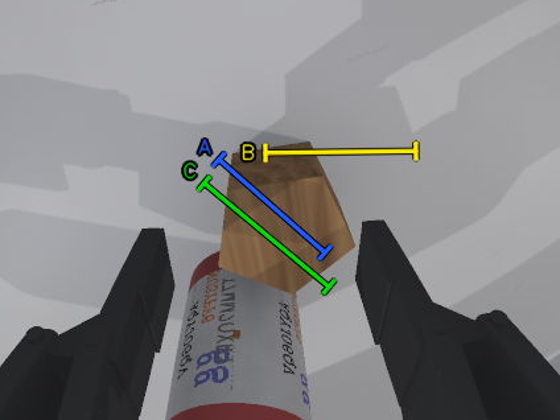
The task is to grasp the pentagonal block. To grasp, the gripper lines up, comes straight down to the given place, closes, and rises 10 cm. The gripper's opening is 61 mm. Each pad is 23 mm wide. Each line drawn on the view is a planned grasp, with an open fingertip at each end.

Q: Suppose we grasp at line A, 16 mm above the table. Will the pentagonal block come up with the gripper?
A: Yes.
